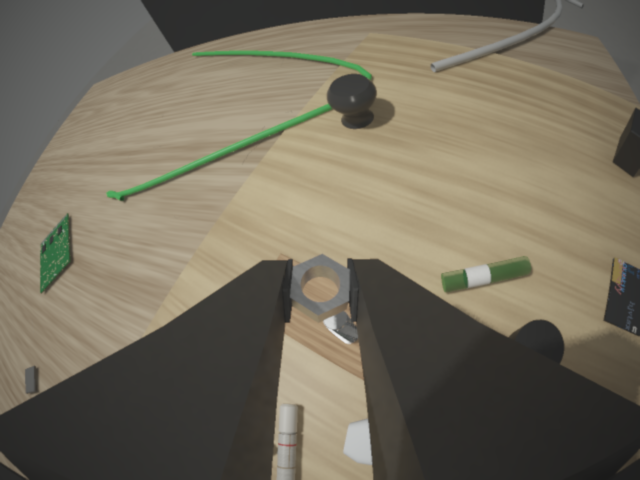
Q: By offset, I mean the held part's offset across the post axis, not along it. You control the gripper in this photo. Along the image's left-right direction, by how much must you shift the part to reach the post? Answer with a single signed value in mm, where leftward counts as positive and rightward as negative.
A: +2.3 mm

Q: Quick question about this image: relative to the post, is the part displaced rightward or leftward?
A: It's displaced rightward.

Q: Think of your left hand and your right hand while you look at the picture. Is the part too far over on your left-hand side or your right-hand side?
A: It's too far over on the right-hand side.

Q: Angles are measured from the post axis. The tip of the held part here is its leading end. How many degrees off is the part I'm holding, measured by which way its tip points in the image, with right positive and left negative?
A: -14°

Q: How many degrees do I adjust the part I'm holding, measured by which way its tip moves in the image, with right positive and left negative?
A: 14°

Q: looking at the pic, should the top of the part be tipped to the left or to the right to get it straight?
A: left
